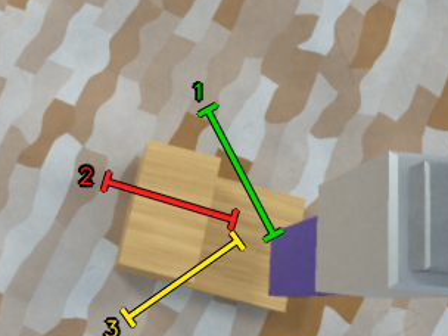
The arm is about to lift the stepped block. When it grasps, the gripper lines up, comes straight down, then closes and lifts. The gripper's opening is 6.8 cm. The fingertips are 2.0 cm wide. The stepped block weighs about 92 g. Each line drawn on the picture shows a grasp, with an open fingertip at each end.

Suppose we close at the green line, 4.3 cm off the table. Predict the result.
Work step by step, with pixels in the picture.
Open fingertips: (207, 109) and (273, 235)
Way in: clear.
The fingers overlap it by 1.0 cm from their tips.
They only catch its edge, so the first finger pushes it aside.
Answer: A finger catches its edge, and pushes it aside.
